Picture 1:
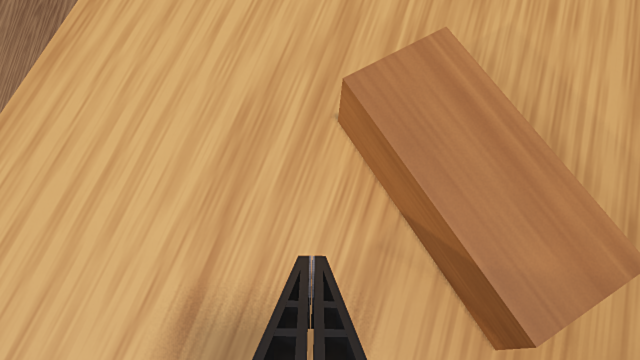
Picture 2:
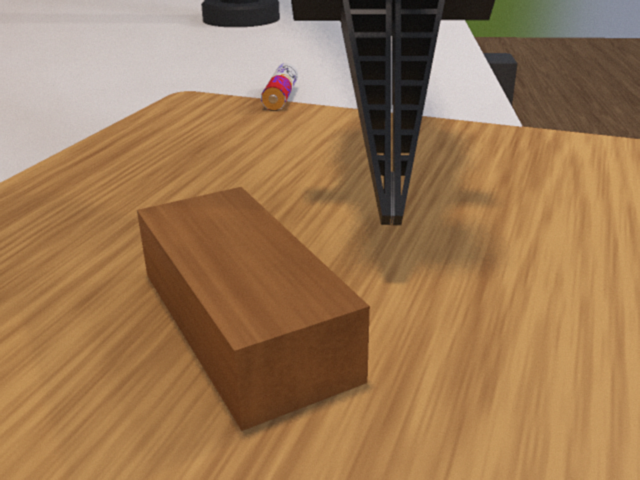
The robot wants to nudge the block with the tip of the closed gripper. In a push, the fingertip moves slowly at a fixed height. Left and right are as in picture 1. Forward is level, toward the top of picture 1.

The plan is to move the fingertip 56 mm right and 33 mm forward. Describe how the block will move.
It slides along with almost no turn.

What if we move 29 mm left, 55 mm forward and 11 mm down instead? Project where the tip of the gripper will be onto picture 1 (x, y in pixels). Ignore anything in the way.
(237, 130)

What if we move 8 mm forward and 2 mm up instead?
(311, 243)
